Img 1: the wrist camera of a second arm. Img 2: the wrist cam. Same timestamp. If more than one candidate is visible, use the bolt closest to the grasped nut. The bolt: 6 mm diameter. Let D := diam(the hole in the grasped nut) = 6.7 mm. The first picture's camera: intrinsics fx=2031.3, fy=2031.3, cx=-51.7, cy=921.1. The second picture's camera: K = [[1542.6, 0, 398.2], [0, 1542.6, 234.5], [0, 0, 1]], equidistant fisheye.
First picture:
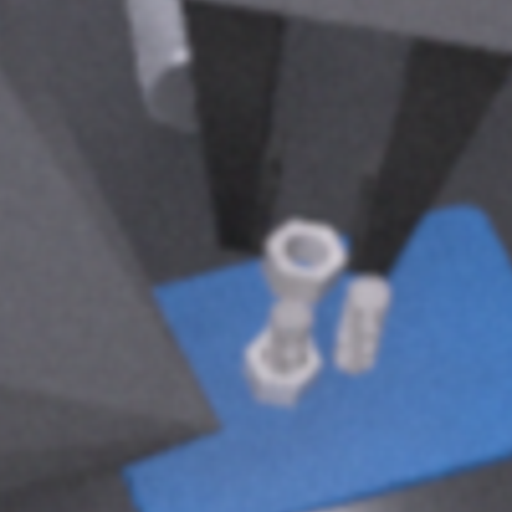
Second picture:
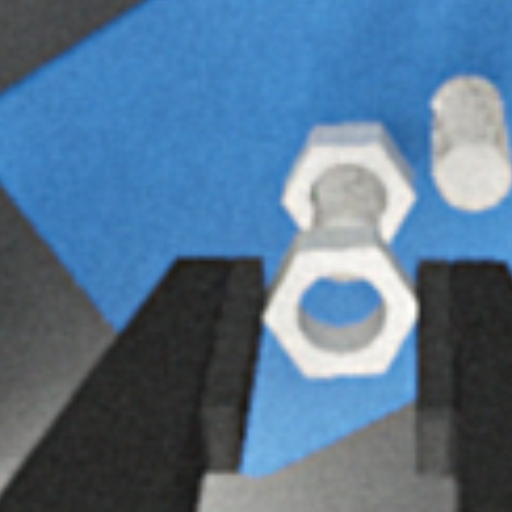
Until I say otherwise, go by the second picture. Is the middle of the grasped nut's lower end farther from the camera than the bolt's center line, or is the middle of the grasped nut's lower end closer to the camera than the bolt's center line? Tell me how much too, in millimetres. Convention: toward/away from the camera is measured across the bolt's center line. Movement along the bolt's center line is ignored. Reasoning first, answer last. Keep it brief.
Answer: The second picture: leading end at [340, 285], bolt at [344, 250]
The first picture: leading end at [299, 277], bolt at [292, 314]
Let g be the gap along the axis, d the offset away from the second picture's camera, and s the offset to the right in the second picture
s ≈ 0.0 mm
In the second picture it looks 2.7 mm out along the axis: 0.45 g + 0.89 d = 2.7
In the first picture it looks 5.0 mm out along the axis: 0.65 g - 0.76 d - 0.11 s = 5.0
Solving: g = 7.1 mm, d = -0.5 mm
Answer: Closer, 0.5 mm
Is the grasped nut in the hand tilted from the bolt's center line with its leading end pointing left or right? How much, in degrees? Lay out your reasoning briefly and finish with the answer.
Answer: Leading end at [340, 285]
10 mm back along its center line: [343, 342]
If it were straight, that would be at [333, 354]
The difference has a component of 8.2 px right
At about 14.55 px/mm, that's 8.2 / 14.55 = 0.6 mm
Its rear end leans asin(0.6 / 10) = 3° that way, so its leading end points left
Answer: Left, 3°
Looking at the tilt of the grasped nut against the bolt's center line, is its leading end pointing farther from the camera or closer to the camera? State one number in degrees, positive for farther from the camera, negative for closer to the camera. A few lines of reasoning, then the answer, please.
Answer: If it were straight, the grasped nut would be seen about 28° from end-on
It's seen about 23° from end-on
Its rear end leans 28 - 23 = 5° closer to the camera, so its leading end points farther from the camera
Answer: 5
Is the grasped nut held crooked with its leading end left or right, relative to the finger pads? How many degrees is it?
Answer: Left, 4°
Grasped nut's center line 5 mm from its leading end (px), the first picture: [306, 250]
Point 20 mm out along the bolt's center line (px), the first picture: [310, 215]
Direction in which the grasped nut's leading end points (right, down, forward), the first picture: [-0.06, 0.46, 0.89]
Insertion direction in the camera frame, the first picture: [0.03, 0.39, 0.92]
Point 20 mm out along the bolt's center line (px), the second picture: [332, 384]
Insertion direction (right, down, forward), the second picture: [0.01, -0.44, 0.90]
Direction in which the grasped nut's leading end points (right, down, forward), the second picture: [-0.06, -0.36, 0.93]
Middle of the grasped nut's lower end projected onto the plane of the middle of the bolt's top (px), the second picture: [343, 243]
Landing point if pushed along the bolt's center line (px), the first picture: [292, 311]
